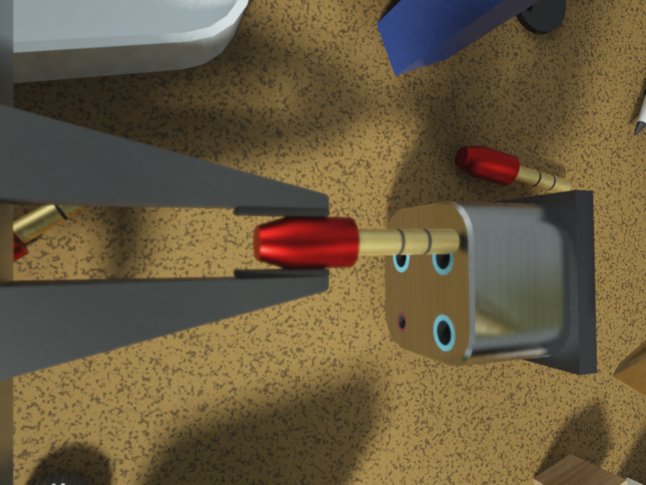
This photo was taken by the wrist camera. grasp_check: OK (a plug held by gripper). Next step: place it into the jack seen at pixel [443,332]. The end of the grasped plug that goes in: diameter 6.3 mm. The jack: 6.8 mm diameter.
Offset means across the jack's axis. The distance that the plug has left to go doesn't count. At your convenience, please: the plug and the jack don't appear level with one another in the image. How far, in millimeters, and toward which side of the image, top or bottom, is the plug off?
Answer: Toward the top, 24.0 mm

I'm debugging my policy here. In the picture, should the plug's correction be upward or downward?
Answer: Downward

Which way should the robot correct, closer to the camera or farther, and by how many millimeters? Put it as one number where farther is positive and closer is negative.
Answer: +9.3 mm

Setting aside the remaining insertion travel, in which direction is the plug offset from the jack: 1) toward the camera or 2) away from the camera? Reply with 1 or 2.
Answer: 1
